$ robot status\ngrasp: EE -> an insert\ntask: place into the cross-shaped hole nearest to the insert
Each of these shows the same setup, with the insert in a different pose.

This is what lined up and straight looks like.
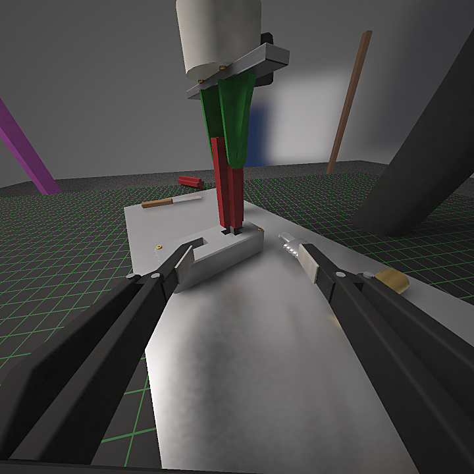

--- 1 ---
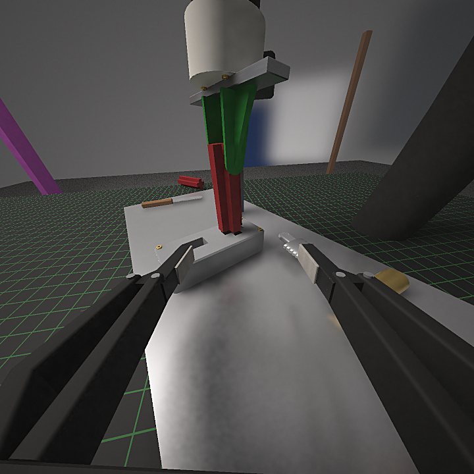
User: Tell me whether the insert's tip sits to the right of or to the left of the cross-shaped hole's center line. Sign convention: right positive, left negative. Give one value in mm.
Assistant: -2.0

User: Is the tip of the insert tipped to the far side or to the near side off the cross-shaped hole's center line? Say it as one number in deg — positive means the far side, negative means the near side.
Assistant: 0.4

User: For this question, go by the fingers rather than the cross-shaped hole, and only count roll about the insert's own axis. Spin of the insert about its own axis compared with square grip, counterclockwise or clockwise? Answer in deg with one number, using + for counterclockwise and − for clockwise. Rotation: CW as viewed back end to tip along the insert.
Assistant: 0.0
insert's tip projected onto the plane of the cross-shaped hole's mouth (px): [230, 230]

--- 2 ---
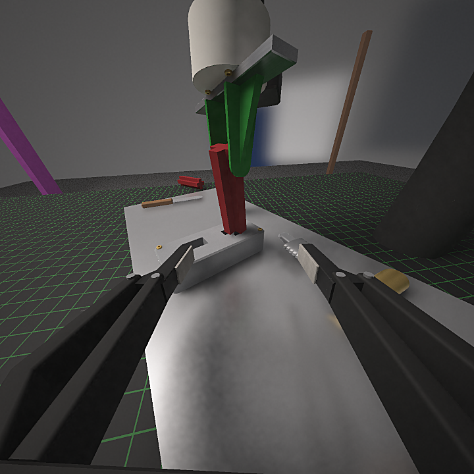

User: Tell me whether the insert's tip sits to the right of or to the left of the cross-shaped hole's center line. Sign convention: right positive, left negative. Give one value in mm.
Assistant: 3.7

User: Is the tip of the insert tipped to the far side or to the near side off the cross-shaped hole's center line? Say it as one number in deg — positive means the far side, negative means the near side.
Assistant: 10.5

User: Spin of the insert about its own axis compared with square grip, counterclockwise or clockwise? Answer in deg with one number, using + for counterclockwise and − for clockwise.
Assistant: 12.1
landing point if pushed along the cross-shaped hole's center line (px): [235, 230]

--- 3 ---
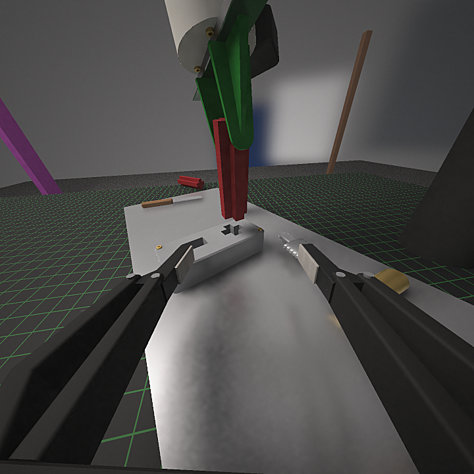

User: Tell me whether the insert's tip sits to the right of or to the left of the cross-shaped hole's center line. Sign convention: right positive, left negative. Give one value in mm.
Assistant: 3.4

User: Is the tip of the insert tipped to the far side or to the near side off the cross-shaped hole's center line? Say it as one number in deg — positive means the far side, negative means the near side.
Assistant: 9.3

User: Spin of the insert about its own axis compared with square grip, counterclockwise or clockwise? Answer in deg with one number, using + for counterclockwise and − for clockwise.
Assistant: -0.6
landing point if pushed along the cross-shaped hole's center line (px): [235, 230]

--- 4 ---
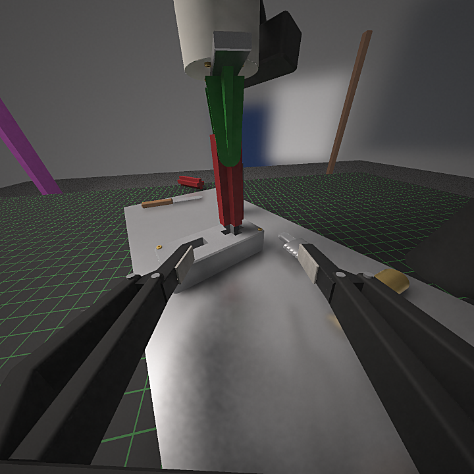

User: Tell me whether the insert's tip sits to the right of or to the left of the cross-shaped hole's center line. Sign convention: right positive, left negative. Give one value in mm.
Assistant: -0.1

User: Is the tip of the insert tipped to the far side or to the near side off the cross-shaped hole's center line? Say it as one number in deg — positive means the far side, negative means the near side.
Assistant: 0.0

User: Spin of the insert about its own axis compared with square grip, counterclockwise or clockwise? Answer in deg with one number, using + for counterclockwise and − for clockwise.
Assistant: 25.6
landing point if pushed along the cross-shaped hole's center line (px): [232, 229]
